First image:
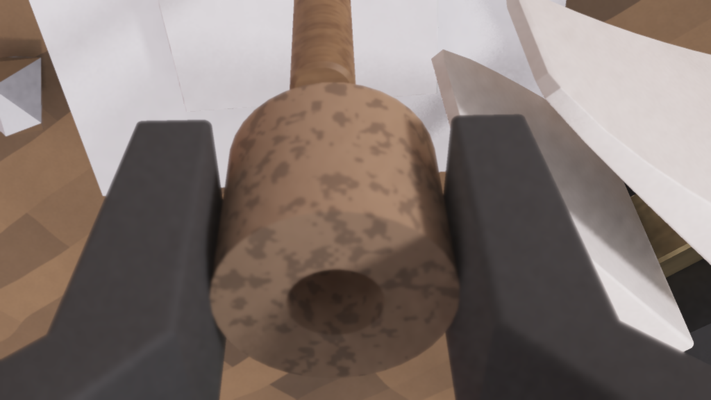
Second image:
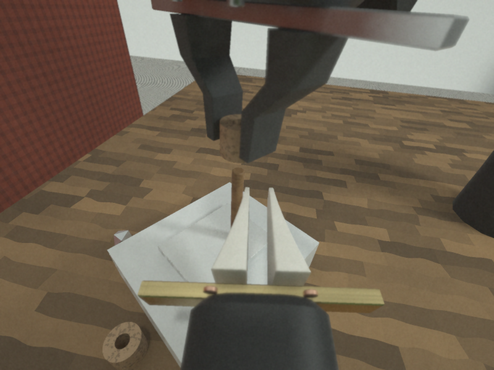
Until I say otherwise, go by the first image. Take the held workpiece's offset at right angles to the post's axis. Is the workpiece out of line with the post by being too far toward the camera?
No
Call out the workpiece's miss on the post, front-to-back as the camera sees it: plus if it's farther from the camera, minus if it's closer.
+0.8 mm
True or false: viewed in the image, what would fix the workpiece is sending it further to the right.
False
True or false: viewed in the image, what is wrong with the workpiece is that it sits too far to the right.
True
